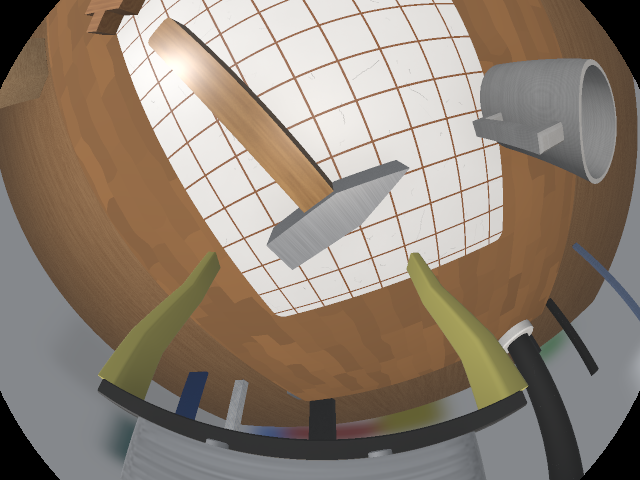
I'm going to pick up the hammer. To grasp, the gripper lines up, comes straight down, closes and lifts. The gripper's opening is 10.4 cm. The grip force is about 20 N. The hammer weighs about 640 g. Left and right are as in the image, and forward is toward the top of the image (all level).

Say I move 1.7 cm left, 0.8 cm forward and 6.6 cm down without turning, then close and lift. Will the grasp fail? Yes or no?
Yes

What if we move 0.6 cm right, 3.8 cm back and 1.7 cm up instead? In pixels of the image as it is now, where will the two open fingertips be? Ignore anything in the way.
[235, 327] and [410, 328]

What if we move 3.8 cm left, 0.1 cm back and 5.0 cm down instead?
[201, 222] and [333, 221]

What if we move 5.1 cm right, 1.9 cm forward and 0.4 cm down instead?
[308, 225] and [485, 228]

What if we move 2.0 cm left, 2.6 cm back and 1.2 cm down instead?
[209, 280] and [364, 284]
